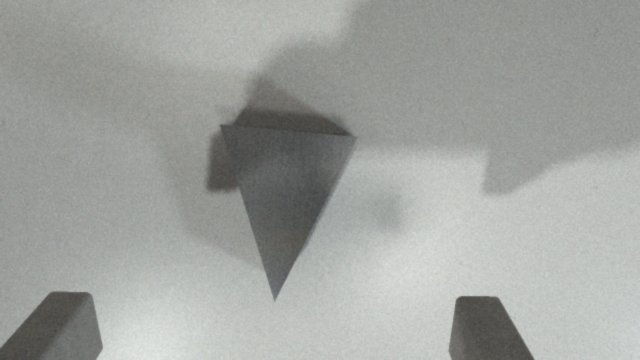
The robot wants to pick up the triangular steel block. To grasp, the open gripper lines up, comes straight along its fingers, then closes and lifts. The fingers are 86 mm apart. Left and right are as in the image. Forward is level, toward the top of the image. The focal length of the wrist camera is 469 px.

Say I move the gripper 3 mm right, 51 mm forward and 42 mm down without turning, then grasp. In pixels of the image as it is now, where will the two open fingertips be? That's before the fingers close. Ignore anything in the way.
(158, 114) and (428, 118)

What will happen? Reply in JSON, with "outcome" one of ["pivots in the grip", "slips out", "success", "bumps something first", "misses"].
{"outcome": "success"}

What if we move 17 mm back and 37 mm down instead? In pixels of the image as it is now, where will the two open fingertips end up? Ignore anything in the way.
(154, 323) and (418, 326)

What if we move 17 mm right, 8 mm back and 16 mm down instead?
(188, 323) and (495, 326)

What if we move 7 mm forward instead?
(97, 294) and (452, 297)
